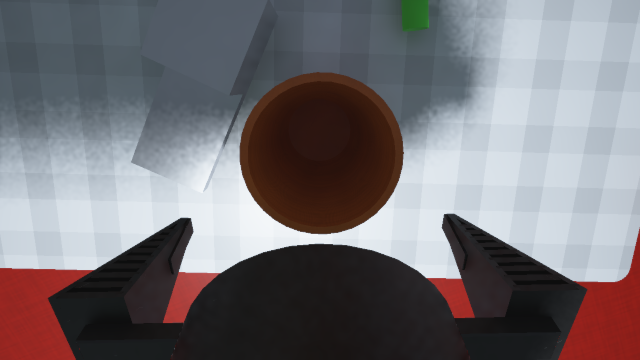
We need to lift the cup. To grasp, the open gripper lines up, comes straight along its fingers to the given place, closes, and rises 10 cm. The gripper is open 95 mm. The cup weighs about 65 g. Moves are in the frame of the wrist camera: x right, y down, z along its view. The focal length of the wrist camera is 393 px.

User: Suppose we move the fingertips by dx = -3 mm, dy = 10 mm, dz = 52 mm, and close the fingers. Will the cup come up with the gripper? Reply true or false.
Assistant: false
